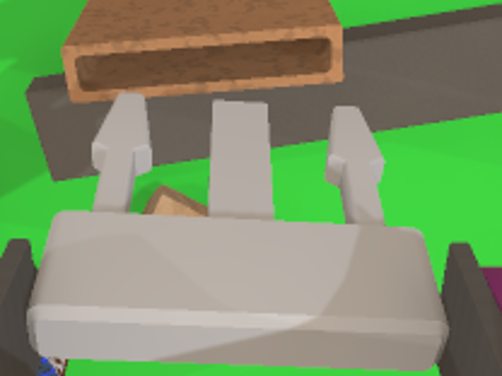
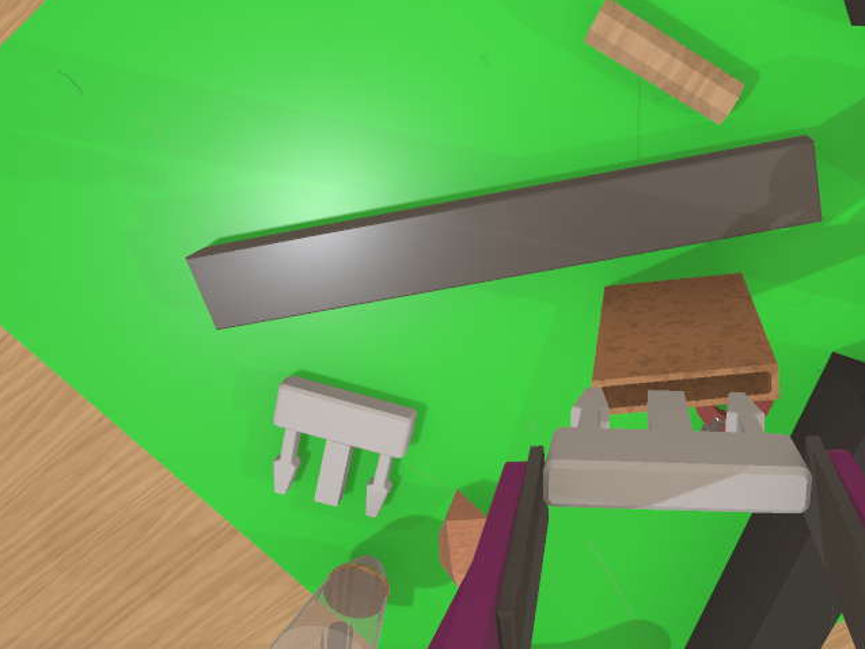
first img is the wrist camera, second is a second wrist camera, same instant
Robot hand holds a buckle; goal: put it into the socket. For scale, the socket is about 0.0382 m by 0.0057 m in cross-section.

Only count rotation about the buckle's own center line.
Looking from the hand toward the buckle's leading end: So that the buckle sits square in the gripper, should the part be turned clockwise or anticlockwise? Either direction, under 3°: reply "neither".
anticlockwise
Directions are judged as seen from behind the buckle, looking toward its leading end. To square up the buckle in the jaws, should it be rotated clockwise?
no
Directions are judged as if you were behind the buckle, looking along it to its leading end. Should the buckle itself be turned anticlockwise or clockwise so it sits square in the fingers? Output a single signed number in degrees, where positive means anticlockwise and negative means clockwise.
4
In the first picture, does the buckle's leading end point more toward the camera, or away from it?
away
